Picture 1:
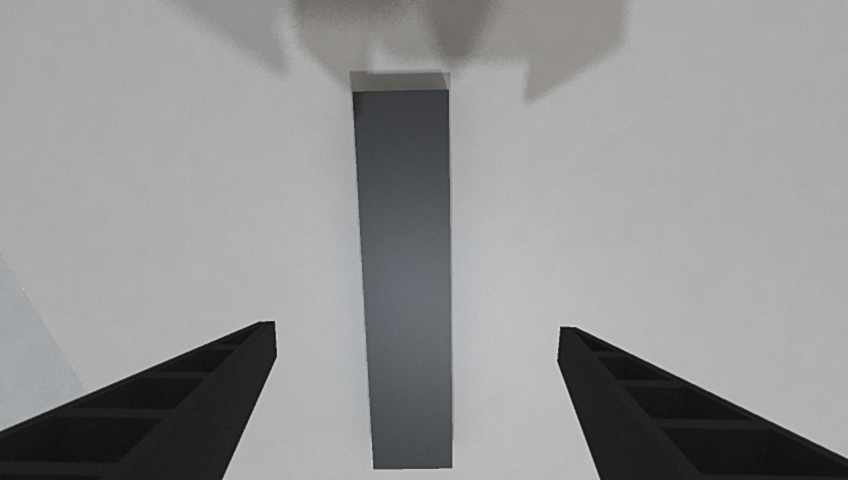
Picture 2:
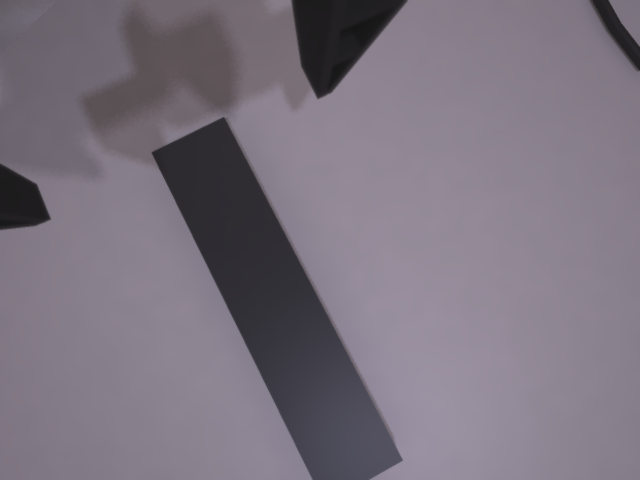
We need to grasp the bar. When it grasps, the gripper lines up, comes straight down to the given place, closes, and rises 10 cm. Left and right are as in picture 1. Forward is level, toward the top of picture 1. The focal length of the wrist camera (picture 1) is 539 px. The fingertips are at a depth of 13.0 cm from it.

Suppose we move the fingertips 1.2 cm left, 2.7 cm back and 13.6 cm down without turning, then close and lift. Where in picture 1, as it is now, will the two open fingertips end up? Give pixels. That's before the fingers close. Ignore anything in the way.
(330, 267) and (467, 270)

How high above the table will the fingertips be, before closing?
0.5 cm

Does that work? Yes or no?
Yes

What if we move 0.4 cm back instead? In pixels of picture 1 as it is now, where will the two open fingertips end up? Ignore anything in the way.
(277, 354) and (557, 359)

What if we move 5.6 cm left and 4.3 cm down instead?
(137, 279) and (350, 282)

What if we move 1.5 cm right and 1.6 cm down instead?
(348, 313) and (601, 317)

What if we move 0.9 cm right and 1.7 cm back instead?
(317, 401) and (590, 406)

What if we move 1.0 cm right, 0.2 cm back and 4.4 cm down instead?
(343, 285) and (555, 288)

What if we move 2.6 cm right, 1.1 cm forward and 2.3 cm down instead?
(387, 266) and (635, 271)

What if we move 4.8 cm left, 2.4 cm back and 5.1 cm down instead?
(182, 337) and (379, 340)

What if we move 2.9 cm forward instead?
(267, 223) and (566, 229)
